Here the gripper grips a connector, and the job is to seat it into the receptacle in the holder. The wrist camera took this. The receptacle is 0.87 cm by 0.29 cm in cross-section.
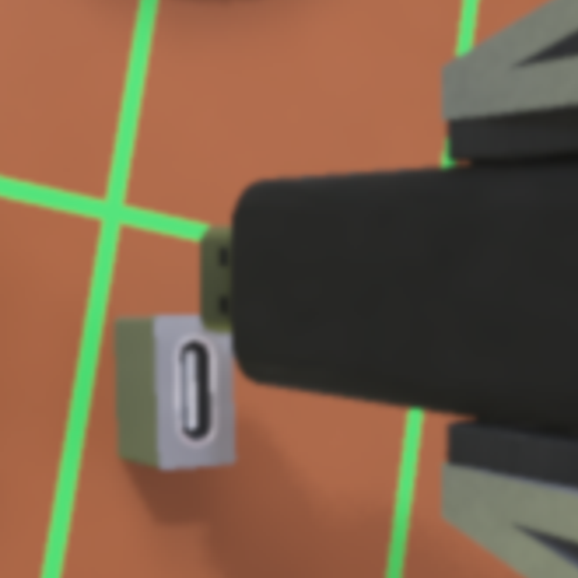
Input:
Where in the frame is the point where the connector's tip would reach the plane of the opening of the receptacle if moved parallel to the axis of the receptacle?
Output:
[151, 285]

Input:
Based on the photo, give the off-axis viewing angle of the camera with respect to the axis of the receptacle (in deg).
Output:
25°

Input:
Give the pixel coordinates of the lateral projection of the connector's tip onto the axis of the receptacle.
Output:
[260, 396]

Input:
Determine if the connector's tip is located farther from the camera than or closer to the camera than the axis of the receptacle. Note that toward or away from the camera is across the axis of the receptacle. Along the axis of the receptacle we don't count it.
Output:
Closer

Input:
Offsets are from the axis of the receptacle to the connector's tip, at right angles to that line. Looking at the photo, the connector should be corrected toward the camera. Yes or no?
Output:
No

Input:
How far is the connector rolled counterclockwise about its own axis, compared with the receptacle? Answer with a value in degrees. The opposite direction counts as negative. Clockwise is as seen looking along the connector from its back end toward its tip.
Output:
0

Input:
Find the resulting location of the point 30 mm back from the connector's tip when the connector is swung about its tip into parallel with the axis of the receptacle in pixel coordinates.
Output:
[443, 258]

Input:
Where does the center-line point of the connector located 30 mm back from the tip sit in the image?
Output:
[505, 292]

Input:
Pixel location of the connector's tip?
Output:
[211, 279]

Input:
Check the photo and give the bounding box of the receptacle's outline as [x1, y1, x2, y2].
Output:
[179, 340, 211, 440]

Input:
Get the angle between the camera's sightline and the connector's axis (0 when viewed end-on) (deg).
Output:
34°

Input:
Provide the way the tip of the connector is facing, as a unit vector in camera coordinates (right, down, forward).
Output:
[-0.52, 0.00, 0.85]

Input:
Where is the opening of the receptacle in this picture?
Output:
[195, 390]

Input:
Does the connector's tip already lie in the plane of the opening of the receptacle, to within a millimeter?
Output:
No

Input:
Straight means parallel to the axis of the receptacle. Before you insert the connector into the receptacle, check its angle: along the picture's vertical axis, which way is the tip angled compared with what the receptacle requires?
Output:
Up

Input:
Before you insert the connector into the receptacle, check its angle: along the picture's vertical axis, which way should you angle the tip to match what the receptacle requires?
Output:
Down

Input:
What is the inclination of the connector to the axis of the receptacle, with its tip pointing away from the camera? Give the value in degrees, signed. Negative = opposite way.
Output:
-9

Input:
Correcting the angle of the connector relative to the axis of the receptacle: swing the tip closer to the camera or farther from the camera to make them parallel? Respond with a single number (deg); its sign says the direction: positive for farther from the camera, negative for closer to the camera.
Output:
9
